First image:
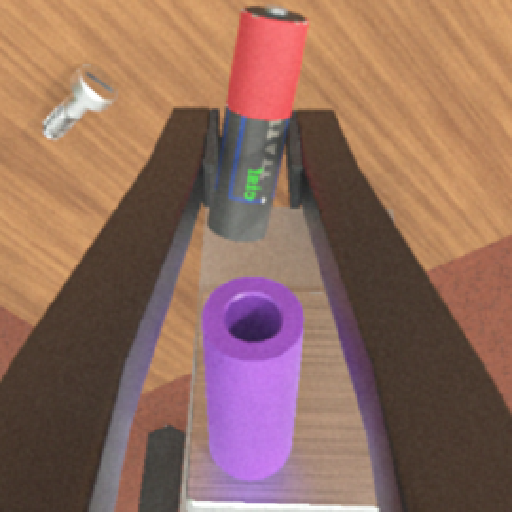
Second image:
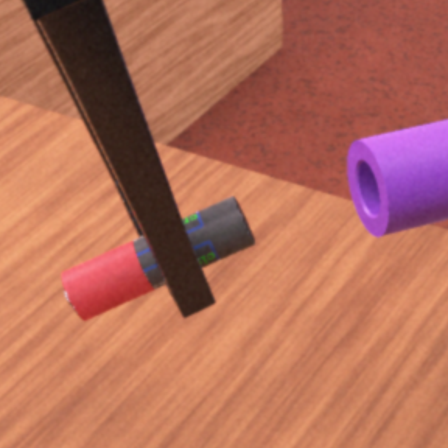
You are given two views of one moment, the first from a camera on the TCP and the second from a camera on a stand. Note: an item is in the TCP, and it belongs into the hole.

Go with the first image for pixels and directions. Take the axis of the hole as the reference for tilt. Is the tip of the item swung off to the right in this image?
No.

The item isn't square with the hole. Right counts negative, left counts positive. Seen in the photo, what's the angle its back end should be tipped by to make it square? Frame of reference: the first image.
9°

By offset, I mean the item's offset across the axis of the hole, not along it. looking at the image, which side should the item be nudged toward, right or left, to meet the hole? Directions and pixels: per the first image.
right

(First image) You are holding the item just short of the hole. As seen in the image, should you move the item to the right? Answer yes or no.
Yes

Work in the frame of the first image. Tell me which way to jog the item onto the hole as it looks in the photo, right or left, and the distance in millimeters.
Right, 4.2 millimeters

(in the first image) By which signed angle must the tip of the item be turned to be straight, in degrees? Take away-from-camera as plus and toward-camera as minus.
+20°

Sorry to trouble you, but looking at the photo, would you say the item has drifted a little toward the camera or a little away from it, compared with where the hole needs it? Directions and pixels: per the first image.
toward

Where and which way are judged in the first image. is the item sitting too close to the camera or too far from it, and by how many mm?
too close to the camera, 2.5 mm

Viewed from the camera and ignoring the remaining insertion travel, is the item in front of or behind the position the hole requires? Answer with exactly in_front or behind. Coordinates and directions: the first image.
in_front
